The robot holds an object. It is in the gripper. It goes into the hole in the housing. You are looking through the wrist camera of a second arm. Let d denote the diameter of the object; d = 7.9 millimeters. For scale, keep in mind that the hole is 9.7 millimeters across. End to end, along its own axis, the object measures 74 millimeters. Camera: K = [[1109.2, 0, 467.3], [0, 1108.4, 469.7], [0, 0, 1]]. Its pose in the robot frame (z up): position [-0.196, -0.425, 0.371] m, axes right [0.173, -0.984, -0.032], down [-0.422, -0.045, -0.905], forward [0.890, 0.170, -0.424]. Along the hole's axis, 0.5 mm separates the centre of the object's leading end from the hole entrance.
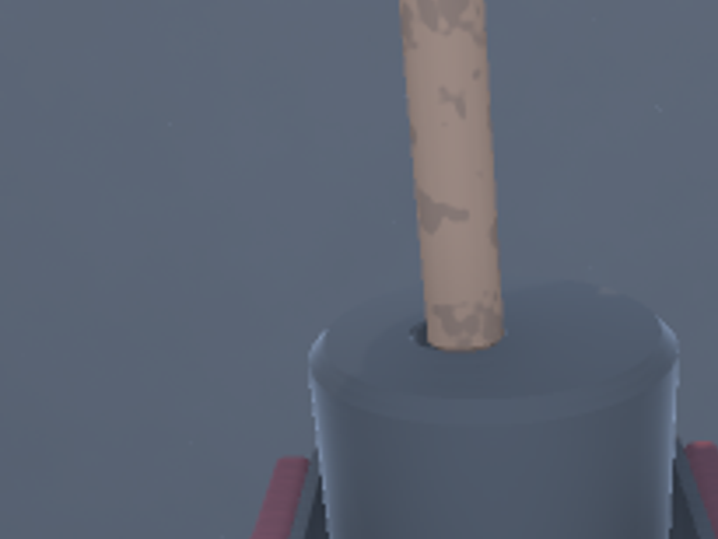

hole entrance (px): [457, 331]
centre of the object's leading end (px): [466, 343]
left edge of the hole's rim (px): [412, 334]
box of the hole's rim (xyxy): [412, 315, 502, 349]
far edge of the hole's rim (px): [456, 316]
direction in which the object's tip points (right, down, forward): [0.07, 0.92, 0.38]
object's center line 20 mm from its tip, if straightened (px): [457, 146]
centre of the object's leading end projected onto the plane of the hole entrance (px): [466, 347]
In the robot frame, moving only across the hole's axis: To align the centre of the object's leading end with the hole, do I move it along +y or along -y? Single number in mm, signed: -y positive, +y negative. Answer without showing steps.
-1.8
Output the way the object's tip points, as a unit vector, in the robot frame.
[-0.04, -0.04, -1.00]
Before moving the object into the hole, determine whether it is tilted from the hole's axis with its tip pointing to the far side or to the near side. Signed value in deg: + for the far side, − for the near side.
-6
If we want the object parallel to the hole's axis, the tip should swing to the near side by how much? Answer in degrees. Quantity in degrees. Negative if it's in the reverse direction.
-6
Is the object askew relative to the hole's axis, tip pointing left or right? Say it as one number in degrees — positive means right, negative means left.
1
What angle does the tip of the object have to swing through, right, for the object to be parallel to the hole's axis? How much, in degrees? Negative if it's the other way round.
-1
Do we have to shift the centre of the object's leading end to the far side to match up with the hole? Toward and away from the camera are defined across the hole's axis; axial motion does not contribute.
yes
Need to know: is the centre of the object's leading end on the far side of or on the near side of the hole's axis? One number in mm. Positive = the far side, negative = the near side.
-4.6
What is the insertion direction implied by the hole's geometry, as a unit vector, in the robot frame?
[0.06, 0.00, -1.00]
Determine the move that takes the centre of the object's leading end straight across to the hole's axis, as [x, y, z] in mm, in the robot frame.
[4.3, 1.8, 0.2]
